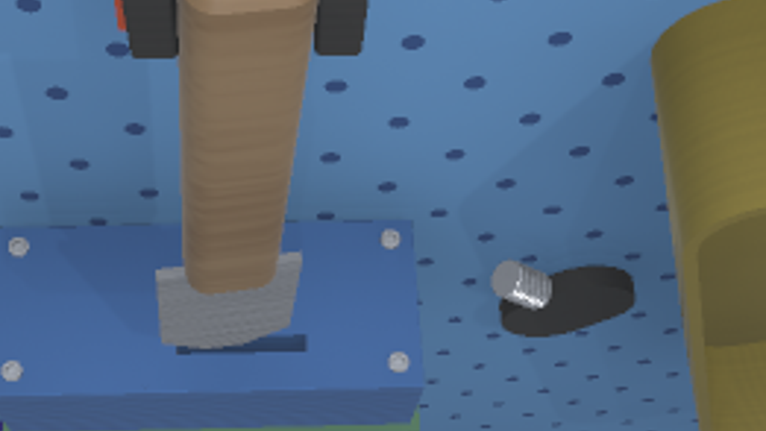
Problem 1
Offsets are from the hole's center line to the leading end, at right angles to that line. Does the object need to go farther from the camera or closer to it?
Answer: Farther from the camera, by 2 mm.
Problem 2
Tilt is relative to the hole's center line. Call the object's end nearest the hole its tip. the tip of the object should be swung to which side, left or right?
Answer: right
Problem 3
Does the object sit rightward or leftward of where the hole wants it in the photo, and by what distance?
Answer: Leftward, 4 mm
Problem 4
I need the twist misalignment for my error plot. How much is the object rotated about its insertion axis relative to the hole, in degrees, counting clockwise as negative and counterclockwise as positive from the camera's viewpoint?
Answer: 8°
